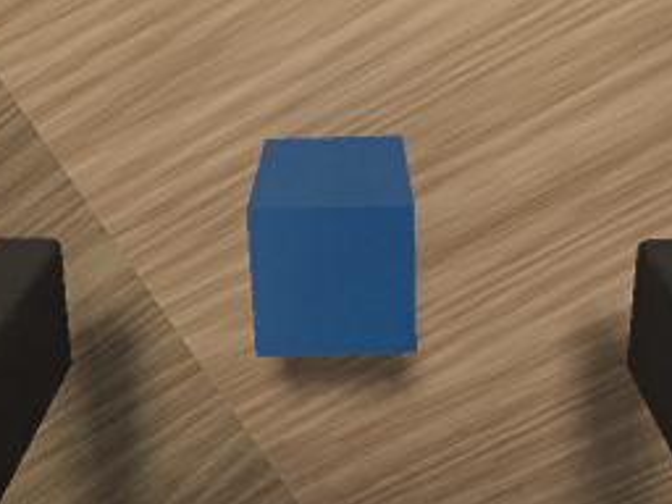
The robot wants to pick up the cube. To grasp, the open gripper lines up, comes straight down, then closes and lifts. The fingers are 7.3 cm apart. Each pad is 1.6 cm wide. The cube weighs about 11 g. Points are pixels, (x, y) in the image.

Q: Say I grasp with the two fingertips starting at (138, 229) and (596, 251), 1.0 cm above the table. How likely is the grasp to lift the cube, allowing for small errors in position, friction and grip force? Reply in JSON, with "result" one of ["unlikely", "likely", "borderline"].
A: {"result": "likely"}
